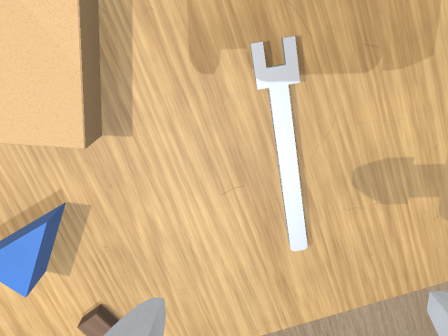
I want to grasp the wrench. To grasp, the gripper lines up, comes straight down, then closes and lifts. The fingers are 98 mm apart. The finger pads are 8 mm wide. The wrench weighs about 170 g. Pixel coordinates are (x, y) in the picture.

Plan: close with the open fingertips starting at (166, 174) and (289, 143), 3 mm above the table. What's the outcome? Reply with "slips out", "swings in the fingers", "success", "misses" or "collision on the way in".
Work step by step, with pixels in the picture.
Way in: a finger hits the wrench at (293, 140).
Answer: collision on the way in
